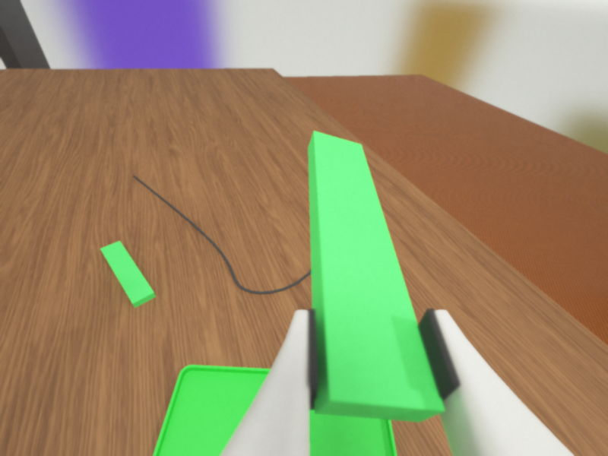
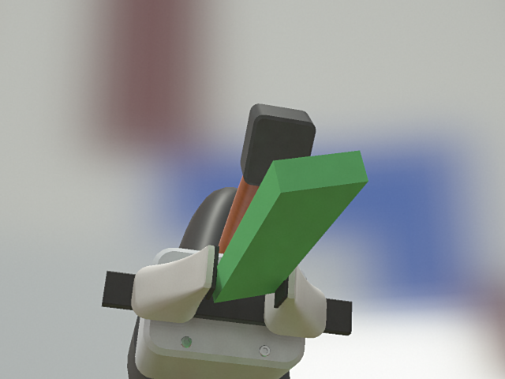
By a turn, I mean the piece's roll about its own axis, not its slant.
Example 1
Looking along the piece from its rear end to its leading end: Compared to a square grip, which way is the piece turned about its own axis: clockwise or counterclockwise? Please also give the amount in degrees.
clockwise, 16.5°
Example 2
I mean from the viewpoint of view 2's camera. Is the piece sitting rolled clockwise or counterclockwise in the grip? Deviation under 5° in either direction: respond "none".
counterclockwise
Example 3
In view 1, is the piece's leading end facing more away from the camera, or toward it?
away
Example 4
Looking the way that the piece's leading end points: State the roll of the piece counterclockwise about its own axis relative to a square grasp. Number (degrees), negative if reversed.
-16.5
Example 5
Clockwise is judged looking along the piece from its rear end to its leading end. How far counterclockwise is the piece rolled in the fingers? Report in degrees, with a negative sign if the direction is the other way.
-16.5
